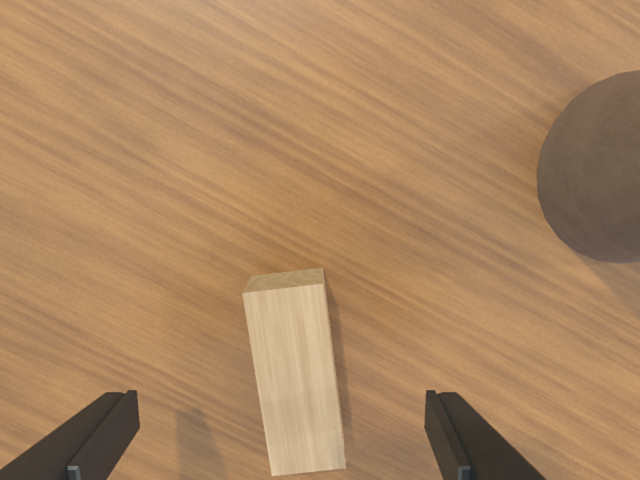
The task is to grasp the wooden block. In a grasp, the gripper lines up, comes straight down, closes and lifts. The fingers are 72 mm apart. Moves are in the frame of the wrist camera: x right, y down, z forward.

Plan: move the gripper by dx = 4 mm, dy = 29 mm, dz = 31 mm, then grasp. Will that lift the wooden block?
No.

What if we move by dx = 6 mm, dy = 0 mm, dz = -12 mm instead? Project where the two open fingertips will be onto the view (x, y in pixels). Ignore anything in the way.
(146, 428) and (465, 428)

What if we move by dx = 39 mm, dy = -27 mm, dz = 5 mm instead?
(294, 299) and (568, 299)

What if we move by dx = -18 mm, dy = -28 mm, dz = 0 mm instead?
(66, 297) and (352, 297)
